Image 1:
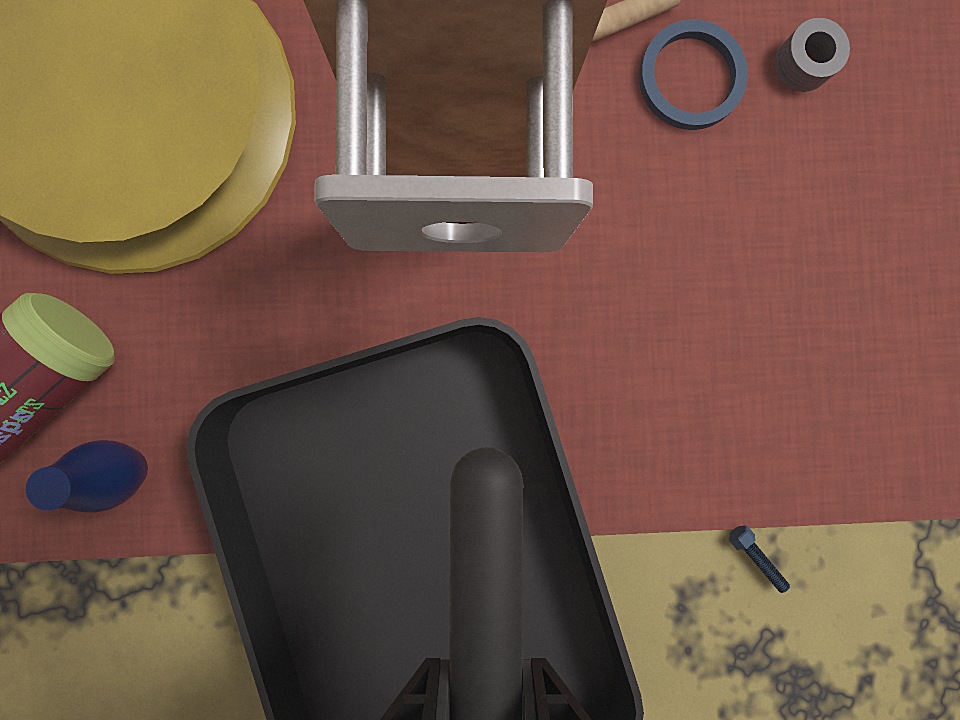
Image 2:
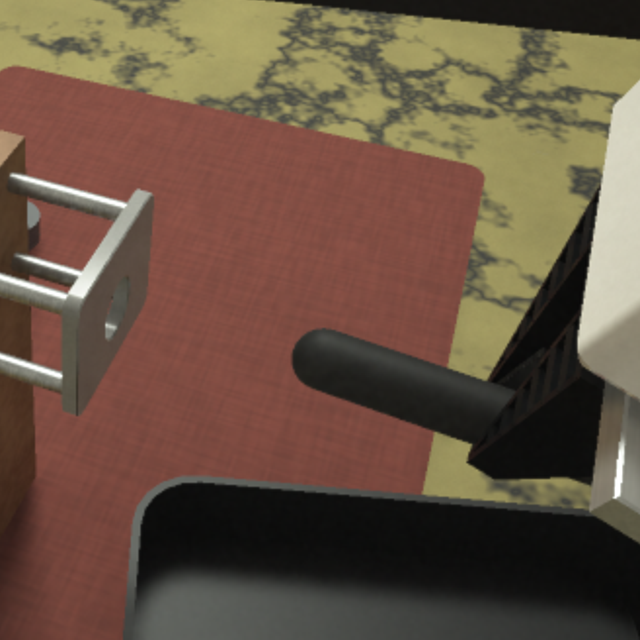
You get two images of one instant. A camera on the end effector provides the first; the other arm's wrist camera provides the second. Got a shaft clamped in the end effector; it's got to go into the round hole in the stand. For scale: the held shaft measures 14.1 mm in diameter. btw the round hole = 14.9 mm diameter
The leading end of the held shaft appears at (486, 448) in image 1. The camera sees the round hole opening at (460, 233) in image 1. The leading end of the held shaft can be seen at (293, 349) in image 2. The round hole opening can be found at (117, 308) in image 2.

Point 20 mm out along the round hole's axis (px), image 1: (460, 337)
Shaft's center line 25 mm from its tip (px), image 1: (486, 577)
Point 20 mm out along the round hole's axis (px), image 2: (198, 332)
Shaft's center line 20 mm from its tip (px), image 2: (379, 378)
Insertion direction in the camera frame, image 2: [-0.92, -0.29, 0.26]
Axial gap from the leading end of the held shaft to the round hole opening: 0.041 m
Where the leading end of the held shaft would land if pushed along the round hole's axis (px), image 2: (125, 299)
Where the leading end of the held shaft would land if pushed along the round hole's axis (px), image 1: (486, 235)

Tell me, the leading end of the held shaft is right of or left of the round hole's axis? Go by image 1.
Right

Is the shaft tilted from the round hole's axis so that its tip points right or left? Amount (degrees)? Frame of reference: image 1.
0°

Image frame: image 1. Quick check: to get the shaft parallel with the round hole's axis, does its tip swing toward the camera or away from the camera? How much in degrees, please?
Away, 3°

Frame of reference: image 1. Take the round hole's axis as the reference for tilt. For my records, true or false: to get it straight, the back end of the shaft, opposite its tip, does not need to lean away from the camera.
True

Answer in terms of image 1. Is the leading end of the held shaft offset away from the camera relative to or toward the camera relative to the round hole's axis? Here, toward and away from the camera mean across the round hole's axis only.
Away

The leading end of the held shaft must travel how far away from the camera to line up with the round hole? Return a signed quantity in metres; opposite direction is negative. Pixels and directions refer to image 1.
-0.001
